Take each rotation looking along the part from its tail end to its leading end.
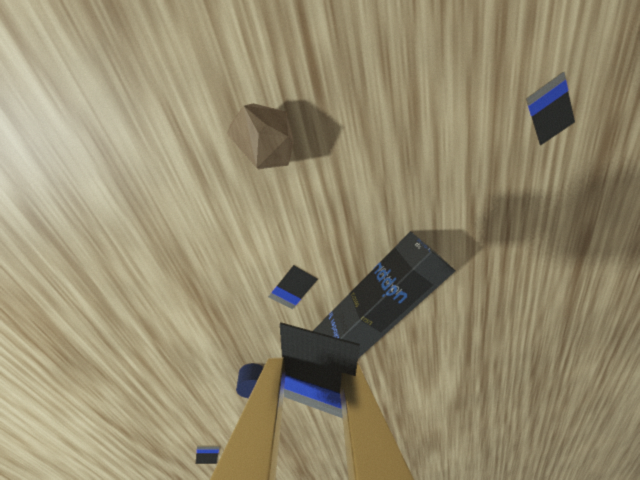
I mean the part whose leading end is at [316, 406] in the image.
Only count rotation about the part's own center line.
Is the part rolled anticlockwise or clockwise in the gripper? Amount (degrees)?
clockwise, 19°
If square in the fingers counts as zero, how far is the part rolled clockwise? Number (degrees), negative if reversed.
19
